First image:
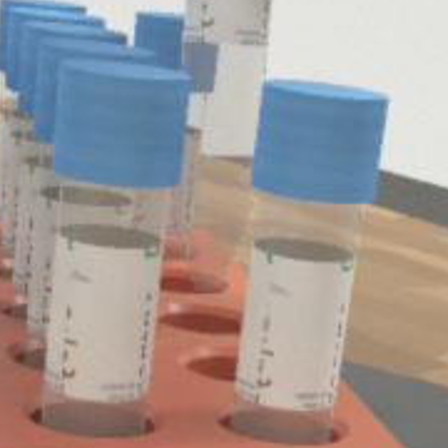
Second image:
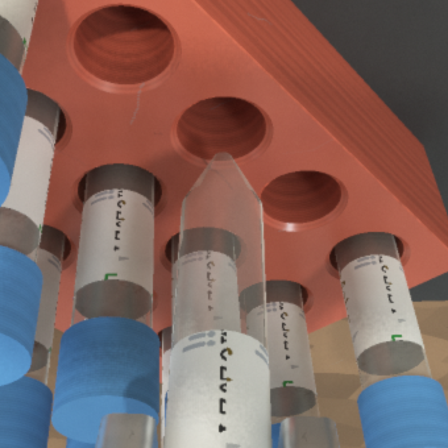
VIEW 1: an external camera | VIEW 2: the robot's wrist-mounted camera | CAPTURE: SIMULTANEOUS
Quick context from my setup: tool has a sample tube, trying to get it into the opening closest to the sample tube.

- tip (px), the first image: [206, 290]
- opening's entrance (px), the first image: [206, 318]
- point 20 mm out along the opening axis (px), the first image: [220, 198]
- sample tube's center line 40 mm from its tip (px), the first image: [226, 37]
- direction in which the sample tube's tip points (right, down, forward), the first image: [-0.08, 0.97, 0.25]
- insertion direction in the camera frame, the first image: [-0.12, 0.94, 0.32]
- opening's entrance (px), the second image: [221, 134]
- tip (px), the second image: [222, 158]
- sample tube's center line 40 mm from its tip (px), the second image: [219, 364]
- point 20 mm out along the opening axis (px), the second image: [228, 222]
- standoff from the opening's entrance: 5.0 mm
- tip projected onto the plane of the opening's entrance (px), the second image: [221, 138]
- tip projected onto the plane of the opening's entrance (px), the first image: [203, 319]
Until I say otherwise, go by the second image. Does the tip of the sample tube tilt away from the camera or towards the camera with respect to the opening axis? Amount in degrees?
away, 3°
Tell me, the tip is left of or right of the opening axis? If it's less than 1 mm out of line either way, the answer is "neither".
neither
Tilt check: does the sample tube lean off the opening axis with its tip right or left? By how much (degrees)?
right, 4°
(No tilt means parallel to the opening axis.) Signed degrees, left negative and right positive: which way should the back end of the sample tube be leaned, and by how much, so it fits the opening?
+4°
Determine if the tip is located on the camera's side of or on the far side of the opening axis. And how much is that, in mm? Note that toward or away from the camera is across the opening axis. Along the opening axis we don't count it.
far side, 1.0 mm
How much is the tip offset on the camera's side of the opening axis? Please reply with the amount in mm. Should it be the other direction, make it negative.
-1.0
